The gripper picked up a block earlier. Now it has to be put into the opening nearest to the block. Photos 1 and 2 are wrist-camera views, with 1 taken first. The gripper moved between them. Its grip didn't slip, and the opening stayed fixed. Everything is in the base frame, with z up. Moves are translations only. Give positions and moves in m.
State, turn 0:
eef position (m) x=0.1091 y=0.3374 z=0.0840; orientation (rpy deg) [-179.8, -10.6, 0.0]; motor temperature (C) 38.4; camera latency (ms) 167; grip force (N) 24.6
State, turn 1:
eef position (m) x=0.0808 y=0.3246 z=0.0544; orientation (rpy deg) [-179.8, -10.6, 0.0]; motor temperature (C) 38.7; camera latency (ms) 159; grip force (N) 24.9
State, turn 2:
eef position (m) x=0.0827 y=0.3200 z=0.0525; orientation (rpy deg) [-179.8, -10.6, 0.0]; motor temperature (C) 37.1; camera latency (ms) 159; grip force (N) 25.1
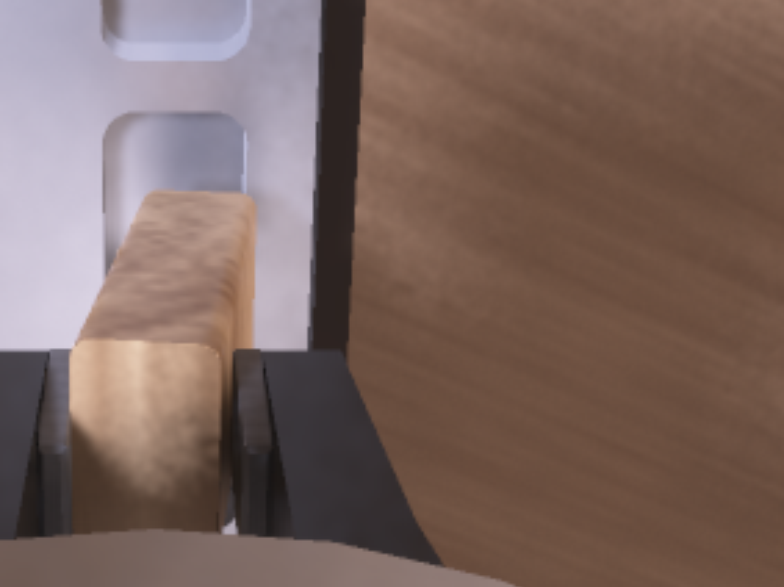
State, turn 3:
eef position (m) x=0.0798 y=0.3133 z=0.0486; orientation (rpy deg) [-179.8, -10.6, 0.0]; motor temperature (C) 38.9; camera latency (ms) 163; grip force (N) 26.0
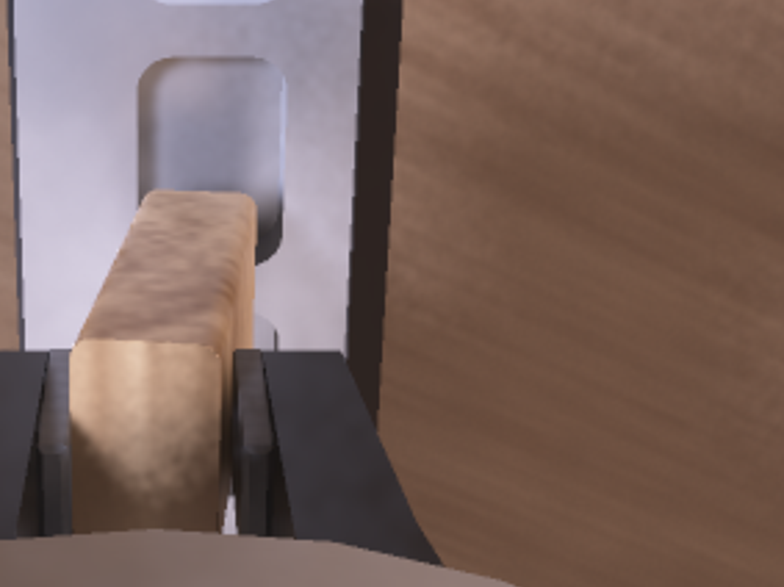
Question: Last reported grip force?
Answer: 26.0 N
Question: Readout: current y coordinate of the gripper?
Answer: 0.3133
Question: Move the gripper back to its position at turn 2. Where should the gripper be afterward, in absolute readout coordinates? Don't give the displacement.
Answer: x=0.0827 y=0.3200 z=0.0525
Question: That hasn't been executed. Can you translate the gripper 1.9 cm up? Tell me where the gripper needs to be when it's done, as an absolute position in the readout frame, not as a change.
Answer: x=0.0798 y=0.3133 z=0.0676
